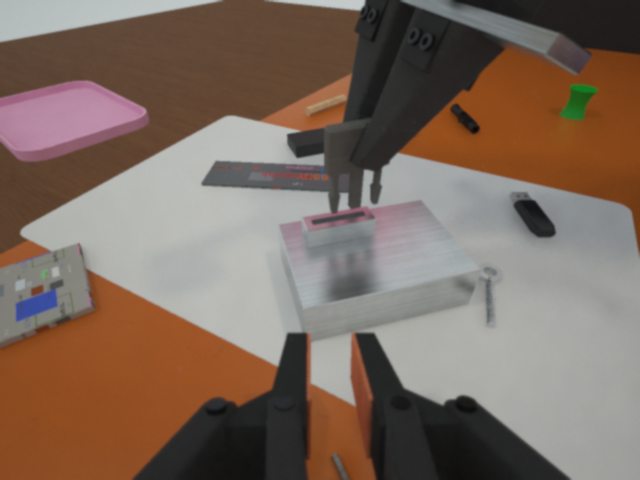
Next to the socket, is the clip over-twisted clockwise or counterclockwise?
counterclockwise
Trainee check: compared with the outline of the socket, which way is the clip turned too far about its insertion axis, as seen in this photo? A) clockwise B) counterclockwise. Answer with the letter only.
B
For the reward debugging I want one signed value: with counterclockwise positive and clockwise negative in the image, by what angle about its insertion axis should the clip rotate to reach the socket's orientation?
-4.7°
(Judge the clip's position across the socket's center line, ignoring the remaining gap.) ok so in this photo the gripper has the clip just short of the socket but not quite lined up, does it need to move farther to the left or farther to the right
farther to the left
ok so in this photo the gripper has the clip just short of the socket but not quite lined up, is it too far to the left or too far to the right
too far to the right
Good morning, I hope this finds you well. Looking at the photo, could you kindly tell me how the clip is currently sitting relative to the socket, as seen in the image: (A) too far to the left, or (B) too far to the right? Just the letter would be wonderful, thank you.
B
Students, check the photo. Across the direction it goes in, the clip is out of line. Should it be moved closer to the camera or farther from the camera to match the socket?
Closer
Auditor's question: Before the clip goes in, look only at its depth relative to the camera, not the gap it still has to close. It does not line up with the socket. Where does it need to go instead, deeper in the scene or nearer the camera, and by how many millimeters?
Nearer the camera, 4 mm
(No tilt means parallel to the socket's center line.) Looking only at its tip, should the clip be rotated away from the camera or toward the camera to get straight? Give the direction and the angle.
Toward the camera, 1.8°
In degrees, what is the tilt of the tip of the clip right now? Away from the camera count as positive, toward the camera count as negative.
+1.8°
